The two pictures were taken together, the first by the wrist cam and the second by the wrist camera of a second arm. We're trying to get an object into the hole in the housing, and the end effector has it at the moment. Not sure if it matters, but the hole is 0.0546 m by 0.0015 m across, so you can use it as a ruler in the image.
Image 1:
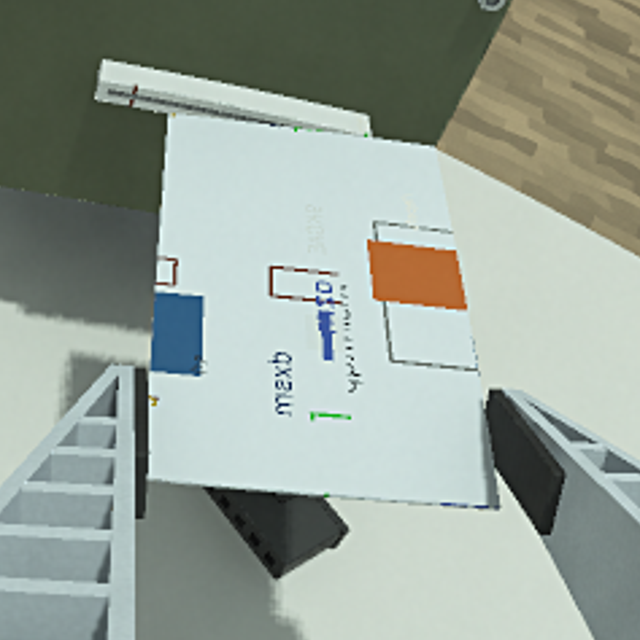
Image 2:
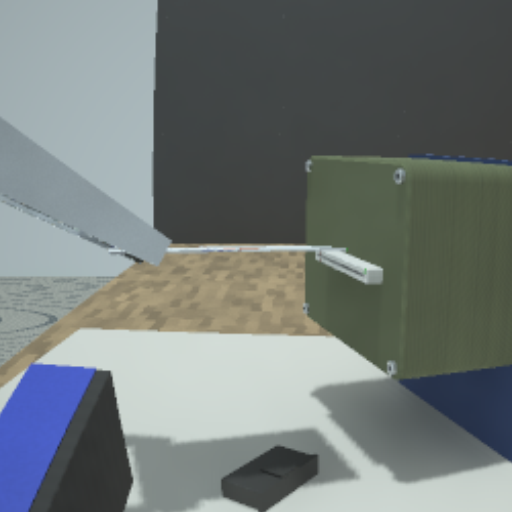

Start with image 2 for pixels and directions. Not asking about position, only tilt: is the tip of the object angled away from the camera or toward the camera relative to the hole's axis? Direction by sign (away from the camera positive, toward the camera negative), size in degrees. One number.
-1
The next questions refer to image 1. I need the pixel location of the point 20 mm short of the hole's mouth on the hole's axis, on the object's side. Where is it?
[237, 180]
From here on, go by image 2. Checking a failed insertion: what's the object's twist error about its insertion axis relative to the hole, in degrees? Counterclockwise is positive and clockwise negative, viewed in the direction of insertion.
7°
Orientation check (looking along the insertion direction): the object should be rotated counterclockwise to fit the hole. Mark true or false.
False
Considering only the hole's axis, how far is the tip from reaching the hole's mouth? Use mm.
11 mm
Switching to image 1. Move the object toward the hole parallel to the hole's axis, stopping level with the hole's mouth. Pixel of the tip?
[300, 95]
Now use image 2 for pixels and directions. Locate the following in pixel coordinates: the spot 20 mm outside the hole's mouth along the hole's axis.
[294, 266]
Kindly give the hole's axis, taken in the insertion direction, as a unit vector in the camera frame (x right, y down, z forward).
[0.91, -0.06, 0.40]
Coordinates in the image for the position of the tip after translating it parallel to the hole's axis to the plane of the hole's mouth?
[349, 247]
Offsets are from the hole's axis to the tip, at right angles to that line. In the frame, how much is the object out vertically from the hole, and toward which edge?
7 mm, toward the top edge
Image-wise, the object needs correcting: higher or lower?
Lower
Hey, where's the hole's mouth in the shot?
[338, 264]
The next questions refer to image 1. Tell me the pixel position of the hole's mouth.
[235, 117]
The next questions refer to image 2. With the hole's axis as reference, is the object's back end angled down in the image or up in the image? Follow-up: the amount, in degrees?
up, 2 degrees
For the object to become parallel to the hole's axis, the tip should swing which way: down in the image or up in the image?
up
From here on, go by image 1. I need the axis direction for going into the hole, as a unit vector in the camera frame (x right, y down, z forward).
[0.02, -0.80, 0.60]
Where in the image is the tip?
[303, 129]
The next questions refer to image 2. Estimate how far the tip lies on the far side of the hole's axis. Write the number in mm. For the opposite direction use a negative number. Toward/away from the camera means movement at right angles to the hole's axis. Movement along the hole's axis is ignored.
-13
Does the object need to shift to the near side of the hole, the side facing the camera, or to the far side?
far
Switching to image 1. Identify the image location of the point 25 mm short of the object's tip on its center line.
[310, 213]
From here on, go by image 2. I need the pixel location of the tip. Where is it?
[323, 247]
